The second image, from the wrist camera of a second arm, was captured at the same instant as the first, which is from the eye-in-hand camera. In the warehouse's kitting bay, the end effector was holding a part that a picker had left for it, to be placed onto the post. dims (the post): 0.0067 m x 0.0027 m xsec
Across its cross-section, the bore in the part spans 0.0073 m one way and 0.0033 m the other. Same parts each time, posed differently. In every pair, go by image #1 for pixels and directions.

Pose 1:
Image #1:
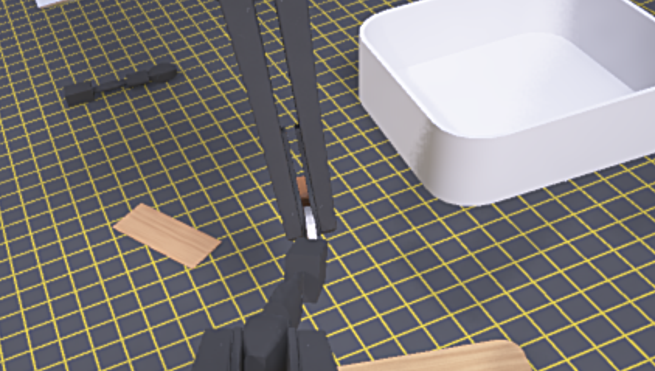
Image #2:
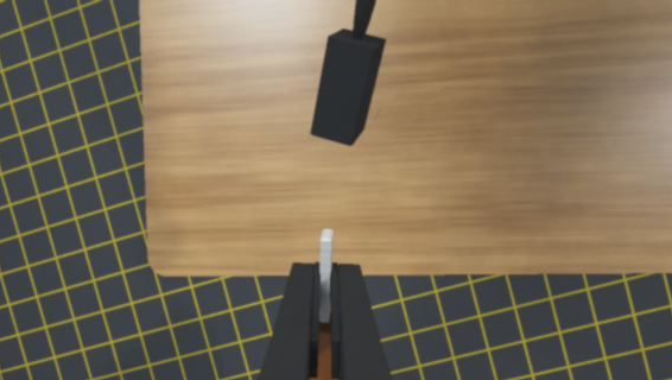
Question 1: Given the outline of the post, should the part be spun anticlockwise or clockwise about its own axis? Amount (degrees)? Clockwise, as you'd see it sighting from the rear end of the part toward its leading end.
10° anticlockwise
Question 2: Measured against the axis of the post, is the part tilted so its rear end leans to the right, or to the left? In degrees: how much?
10° left
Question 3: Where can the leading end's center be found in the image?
(310, 260)

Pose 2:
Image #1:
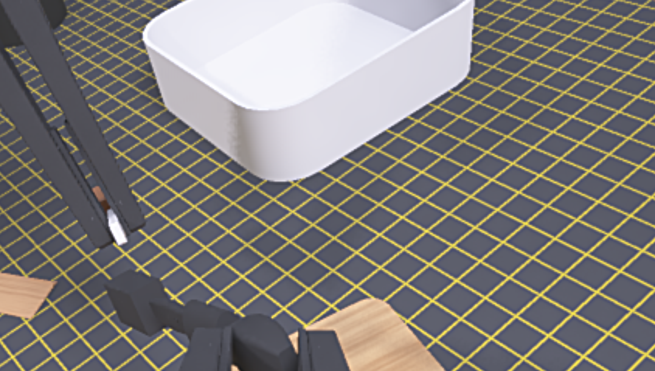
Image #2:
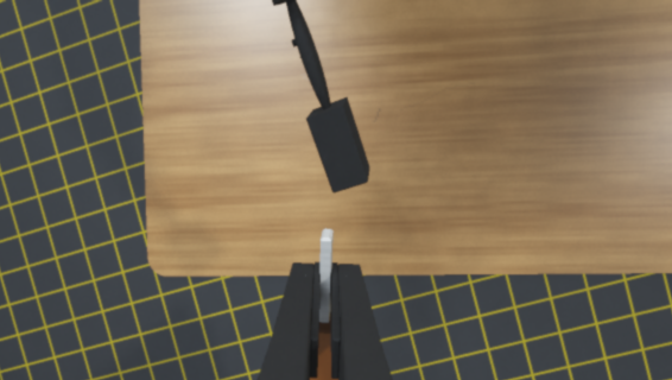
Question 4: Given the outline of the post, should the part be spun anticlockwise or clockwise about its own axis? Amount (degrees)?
2° anticlockwise
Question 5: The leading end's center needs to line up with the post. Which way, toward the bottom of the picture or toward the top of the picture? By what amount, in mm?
17 mm up
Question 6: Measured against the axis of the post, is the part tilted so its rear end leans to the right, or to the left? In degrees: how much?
20° right
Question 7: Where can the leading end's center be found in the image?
(125, 296)

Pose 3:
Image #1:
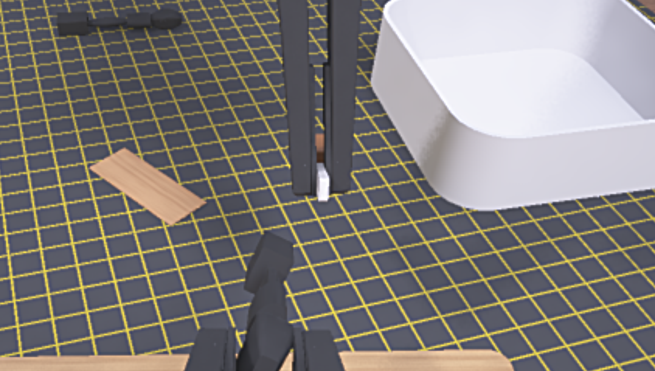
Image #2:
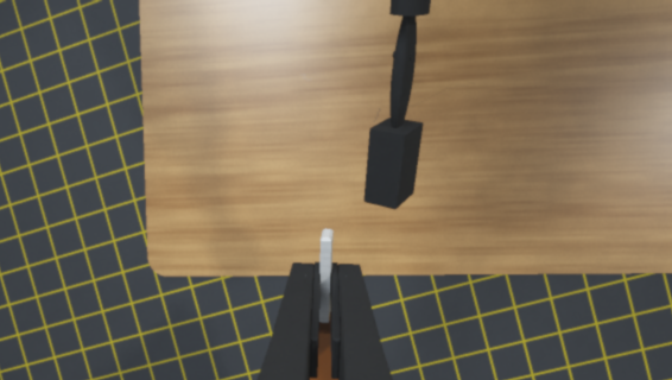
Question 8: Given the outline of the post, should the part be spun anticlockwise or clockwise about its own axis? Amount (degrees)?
24° anticlockwise
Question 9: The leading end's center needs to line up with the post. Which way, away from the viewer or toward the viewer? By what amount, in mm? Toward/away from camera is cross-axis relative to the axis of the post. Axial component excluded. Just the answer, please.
17 mm toward
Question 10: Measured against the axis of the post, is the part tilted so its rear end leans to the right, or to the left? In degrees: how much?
1° left
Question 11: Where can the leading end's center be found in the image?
(269, 256)

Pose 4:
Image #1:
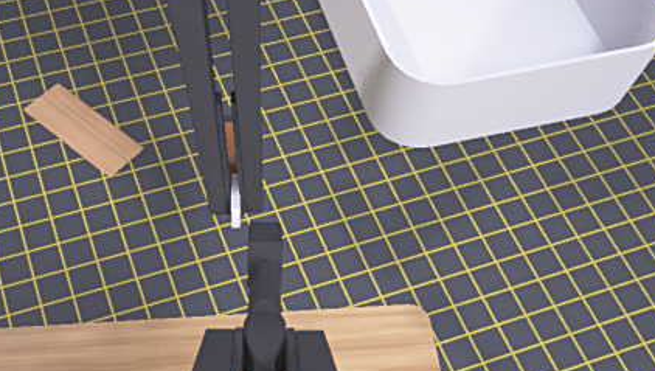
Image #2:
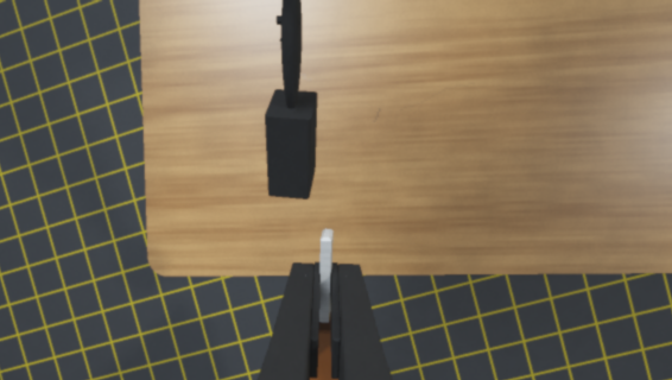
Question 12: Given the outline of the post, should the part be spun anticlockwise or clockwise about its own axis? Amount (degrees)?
1° anticlockwise
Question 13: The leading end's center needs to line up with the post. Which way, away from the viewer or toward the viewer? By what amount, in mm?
2 mm toward
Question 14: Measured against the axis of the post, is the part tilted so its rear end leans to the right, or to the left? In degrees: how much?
2° left
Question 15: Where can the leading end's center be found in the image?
(264, 243)

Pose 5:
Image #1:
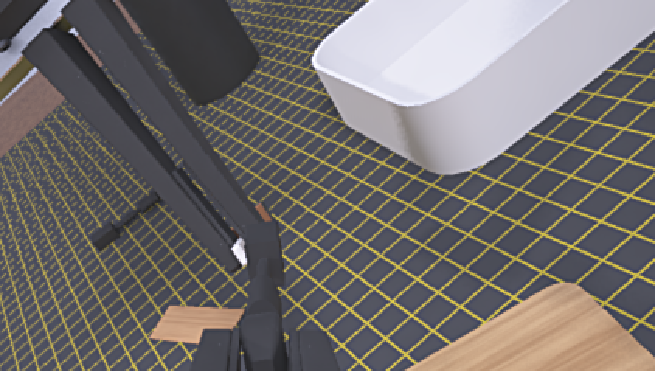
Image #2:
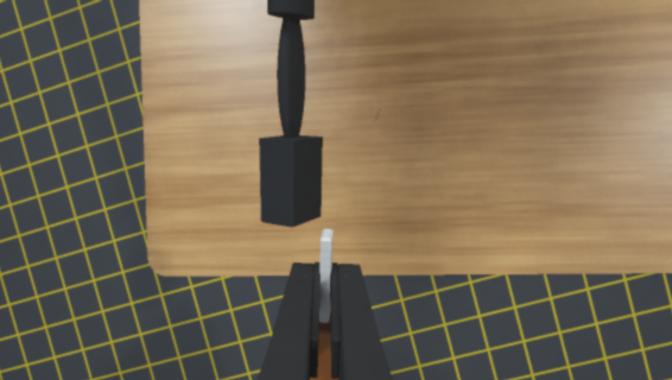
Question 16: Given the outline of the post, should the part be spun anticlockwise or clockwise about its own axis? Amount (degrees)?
26° anticlockwise
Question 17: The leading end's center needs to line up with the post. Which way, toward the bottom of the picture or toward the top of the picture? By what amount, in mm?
5 mm down
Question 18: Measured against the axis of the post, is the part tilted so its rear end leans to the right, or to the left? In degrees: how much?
5° right
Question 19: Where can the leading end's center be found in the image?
(264, 243)

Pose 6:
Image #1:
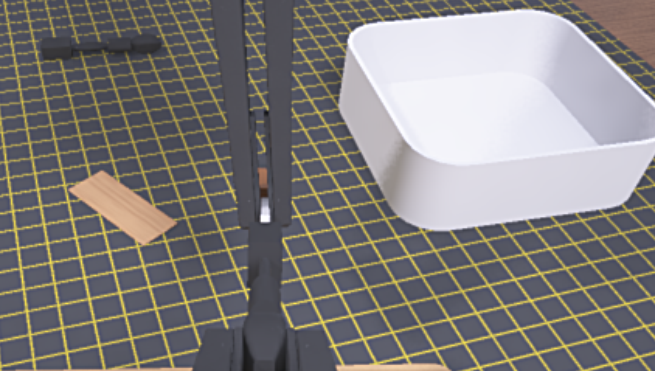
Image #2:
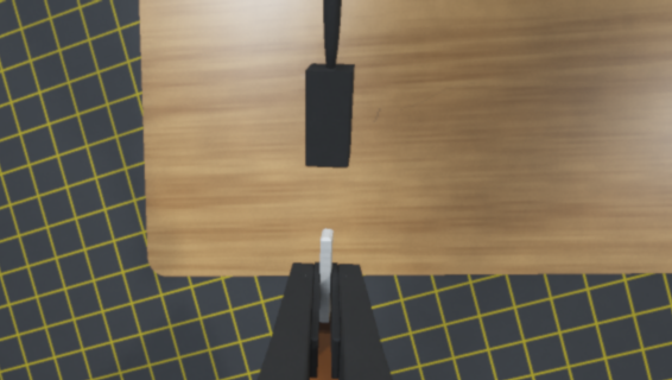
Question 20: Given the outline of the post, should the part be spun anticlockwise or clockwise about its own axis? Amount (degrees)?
0°
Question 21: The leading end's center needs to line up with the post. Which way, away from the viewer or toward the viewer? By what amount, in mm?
0 mm
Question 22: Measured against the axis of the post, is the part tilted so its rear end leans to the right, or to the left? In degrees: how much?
0°
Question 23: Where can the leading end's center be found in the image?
(264, 243)
